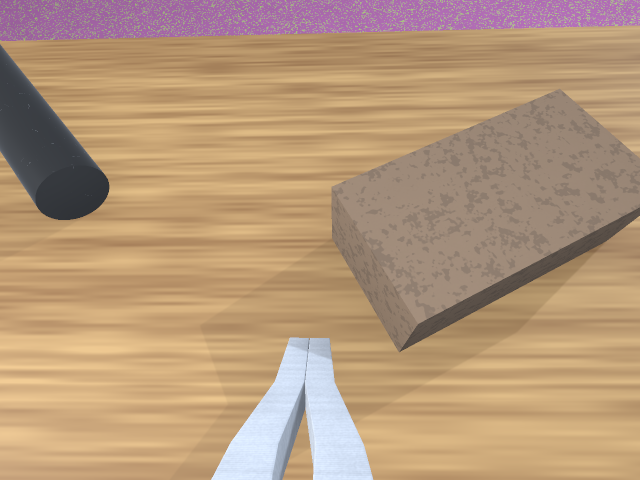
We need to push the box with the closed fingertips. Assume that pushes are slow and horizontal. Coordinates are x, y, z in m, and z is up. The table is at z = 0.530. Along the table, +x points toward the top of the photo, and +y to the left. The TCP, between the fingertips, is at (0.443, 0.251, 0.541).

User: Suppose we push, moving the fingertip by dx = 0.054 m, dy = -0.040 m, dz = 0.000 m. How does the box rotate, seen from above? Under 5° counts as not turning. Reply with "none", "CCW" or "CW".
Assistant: CW
